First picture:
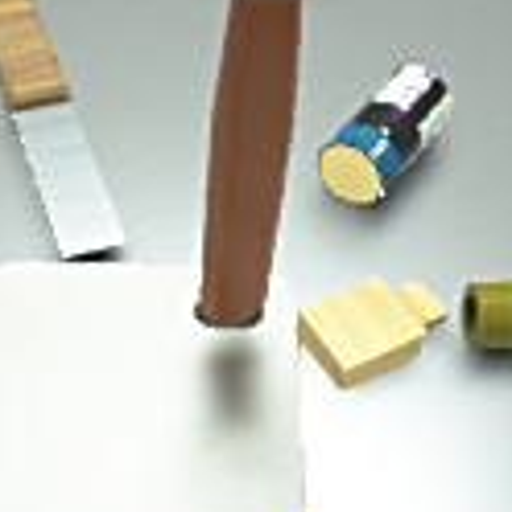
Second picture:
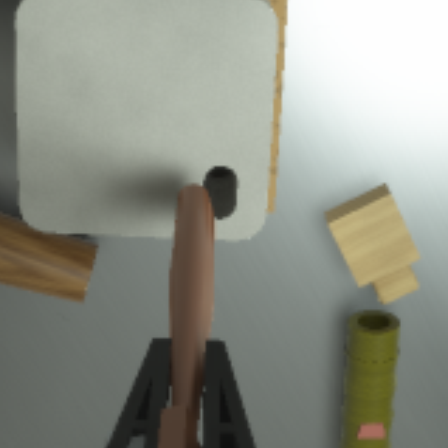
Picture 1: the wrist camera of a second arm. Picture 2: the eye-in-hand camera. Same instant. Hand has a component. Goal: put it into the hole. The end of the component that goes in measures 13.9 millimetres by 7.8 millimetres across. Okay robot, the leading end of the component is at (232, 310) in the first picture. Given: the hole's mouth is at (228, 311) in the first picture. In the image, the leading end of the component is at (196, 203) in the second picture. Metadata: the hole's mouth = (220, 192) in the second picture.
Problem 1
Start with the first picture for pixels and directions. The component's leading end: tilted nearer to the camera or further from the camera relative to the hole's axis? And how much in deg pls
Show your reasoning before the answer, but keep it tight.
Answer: If it were straight, the component would be seen about 39° from end-on
It's seen about 39° from end-on
Its back end leans 39 - 39 = 0°
So: 0°
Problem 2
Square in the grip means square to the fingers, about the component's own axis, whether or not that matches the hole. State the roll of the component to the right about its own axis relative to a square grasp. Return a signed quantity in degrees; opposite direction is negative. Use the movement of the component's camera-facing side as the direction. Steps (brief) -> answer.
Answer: Across its leading end, its midline runs from (212, 314) to (251, 306)
Square in the fingers, that would run from (211, 309) to (252, 311)
So it's rolled about 17° to the right
So: 17
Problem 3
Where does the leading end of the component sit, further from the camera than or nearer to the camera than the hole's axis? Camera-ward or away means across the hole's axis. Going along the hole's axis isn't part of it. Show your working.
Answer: The first picture: leading end at (232, 310), hole at (228, 311)
The second picture: leading end at (196, 203), hole at (220, 192)
Let g be the gap along the axis, d the offset away from the first picture's camera, and s the offset to the right in the first picture
s ≈ 0.7 mm
In the first picture it looks 0.3 mm out along the axis: 0.63 g + 0.78 d = 0.3
In the second picture it looks -6.0 mm across the axis (right is positive): 0.99 d - 0.13 s = -6.0
Solving: g = 7.9 mm, d = -6.0 mm
So: Nearer
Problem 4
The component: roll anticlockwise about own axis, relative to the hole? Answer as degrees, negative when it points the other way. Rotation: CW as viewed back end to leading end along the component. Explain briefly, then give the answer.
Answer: Across its leading end, its midline runs from (212, 314) to (251, 306)
Matched to the hole, that would run from (211, 309) to (252, 311)
So it's rolled about 17° anticlockwise
So: 17
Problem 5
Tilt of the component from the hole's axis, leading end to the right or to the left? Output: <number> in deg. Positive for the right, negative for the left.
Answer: -1
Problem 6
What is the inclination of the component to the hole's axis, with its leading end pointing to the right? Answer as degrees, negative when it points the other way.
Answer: -1
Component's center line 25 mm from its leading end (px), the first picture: (241, 222)
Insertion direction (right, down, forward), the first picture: [-0.01, 0.58, 0.81]
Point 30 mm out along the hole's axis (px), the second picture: (221, 235)
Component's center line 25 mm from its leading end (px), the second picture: (194, 242)
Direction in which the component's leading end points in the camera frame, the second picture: [0.00, -0.35, 0.94]
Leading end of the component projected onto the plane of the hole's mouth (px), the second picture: (197, 193)
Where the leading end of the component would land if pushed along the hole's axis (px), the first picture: (230, 334)
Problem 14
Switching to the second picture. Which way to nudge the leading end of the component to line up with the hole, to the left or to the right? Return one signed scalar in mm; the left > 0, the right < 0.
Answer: -6.0
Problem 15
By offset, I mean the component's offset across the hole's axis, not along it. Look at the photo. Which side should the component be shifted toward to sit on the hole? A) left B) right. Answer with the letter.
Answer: B
